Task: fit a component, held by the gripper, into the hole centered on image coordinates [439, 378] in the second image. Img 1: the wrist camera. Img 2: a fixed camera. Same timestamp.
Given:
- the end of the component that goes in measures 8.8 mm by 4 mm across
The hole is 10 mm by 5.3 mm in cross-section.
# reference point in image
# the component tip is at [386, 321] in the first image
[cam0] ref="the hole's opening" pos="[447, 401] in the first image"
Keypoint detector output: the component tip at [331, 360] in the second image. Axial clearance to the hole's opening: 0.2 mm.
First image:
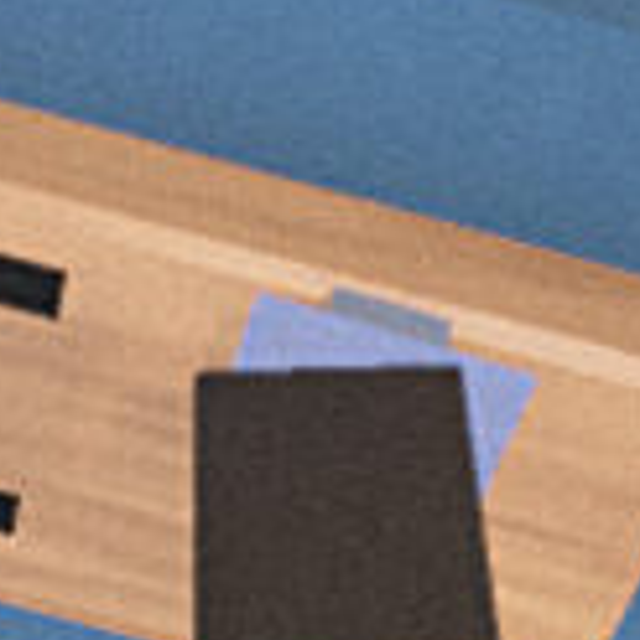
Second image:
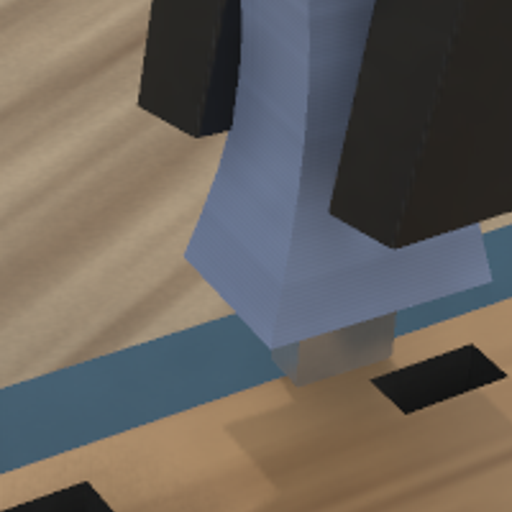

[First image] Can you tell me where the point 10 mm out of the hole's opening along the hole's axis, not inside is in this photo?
[432, 496]

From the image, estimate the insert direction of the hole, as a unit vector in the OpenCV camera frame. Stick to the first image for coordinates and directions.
[0.17, -0.66, 0.73]

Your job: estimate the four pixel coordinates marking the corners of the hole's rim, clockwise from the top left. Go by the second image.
[368, 380], [472, 343], [509, 376], [405, 415]

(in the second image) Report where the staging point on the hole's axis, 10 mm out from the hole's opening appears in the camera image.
[450, 275]

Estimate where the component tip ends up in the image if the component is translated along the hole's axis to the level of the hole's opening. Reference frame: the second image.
[331, 361]

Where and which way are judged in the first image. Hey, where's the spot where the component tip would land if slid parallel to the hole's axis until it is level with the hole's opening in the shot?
[386, 320]

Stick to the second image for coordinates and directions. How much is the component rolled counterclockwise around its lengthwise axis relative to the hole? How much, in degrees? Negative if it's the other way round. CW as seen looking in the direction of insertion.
-2

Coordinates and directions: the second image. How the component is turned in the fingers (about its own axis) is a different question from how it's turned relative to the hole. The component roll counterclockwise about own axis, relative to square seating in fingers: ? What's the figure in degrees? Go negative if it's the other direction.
-16

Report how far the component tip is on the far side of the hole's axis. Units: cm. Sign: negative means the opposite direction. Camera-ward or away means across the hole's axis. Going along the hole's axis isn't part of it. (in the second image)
0.13

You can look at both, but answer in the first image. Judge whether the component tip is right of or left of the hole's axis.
left

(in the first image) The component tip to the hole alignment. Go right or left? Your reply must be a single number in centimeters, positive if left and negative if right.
-0.54
